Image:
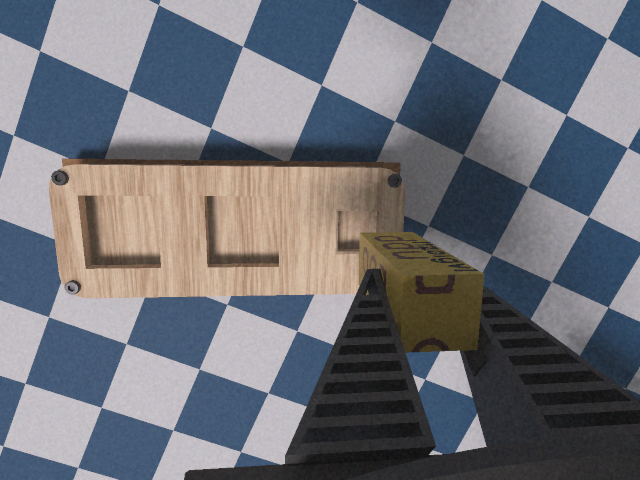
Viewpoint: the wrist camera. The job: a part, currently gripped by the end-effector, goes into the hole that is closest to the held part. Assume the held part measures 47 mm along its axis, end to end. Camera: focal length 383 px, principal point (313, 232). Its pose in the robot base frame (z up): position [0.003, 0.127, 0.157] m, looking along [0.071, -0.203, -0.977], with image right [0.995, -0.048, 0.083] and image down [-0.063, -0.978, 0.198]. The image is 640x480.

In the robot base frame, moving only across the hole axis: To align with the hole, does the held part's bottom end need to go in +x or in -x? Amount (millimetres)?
0.6 mm -x
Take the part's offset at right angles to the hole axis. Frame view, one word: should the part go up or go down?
up
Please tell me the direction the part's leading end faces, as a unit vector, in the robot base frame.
[0.00, 0.00, -1.00]
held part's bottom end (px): (385, 258)
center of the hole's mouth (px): (358, 231)
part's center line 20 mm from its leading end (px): (403, 276)
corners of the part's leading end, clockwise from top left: (359, 232), (412, 231), (409, 282), (358, 284)
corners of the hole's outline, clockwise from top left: (338, 211), (380, 211), (378, 251), (337, 252)
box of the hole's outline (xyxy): [337, 211, 380, 252]
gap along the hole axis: 42.7 mm
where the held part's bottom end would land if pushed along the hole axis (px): (360, 233)
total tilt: 0.0°
